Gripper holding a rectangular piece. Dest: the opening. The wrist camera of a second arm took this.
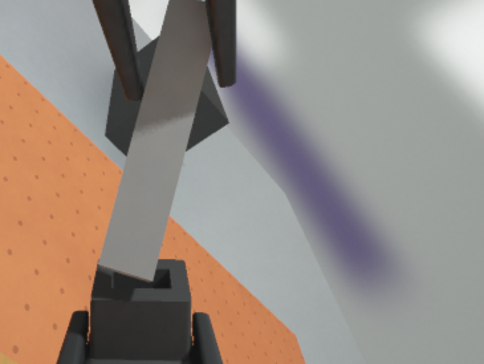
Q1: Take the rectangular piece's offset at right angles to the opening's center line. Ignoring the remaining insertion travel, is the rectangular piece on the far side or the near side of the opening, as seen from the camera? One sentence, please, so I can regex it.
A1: It is on the near side.

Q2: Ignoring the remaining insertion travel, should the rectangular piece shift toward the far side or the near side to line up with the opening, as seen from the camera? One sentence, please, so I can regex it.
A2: It should shift toward the far side.

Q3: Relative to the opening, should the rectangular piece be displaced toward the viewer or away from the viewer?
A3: Away from the viewer

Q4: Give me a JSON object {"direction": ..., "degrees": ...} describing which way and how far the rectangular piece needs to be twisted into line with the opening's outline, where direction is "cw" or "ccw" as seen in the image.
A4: {"direction": "ccw", "degrees": 5}

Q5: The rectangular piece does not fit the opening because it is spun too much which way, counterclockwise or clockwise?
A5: clockwise

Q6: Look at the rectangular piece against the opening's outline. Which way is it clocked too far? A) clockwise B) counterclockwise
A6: A

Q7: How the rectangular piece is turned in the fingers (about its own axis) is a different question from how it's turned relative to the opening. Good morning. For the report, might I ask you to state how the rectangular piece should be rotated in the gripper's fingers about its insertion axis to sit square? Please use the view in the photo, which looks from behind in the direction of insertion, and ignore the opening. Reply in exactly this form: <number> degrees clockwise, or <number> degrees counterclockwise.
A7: 5 degrees clockwise

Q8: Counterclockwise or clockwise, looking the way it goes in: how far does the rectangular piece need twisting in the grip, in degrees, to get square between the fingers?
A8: clockwise, 5 degrees

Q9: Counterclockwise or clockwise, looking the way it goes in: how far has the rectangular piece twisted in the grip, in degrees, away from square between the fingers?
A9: counterclockwise, 5 degrees

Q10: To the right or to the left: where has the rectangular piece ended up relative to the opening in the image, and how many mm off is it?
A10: To the left, 4.2 mm

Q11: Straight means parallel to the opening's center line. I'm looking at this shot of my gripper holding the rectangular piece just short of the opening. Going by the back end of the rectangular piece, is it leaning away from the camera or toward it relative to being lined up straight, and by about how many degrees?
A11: Away from the camera, 11°

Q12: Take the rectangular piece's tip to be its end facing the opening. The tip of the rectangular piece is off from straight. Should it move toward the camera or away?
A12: away

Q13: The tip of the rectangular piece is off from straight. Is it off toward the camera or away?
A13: toward

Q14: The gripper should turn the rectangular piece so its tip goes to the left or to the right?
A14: So the tip goes to the right.
